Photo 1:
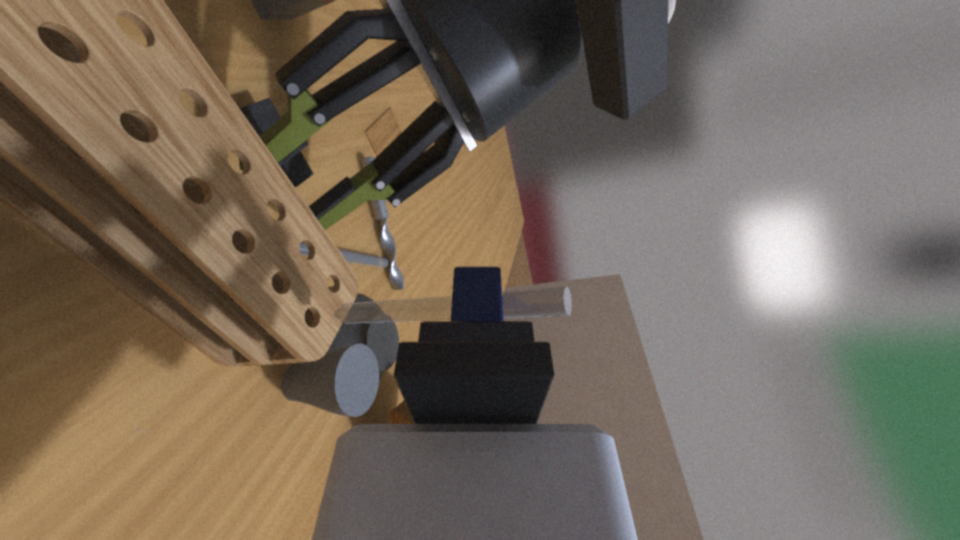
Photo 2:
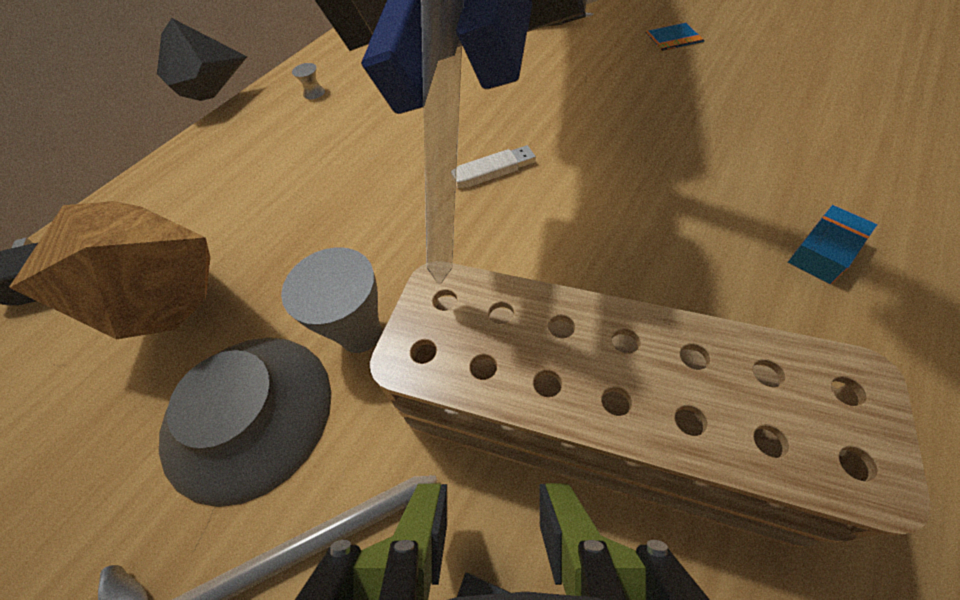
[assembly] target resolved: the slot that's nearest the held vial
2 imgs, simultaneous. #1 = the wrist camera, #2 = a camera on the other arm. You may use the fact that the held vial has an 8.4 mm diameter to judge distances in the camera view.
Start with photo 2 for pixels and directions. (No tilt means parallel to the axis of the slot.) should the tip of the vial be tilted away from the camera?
yes

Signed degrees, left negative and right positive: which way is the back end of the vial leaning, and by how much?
+11°

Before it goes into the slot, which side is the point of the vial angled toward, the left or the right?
It's angled toward the left.
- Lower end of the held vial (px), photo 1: (335, 314)
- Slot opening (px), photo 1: (312, 317)
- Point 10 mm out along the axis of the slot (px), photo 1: (331, 315)
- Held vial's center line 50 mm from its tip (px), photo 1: (427, 308)
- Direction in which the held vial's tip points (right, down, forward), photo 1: [-0.87, 0.10, 0.48]
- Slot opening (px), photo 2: (444, 299)
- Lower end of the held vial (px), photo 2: (439, 281)
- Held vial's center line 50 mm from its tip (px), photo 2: (440, 147)
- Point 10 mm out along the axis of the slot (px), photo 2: (440, 284)
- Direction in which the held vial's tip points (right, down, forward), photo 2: [-0.08, 0.64, 0.76]
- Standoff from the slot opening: 12 mm
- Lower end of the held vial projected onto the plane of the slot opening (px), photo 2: (444, 300)
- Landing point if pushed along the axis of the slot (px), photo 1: (313, 316)
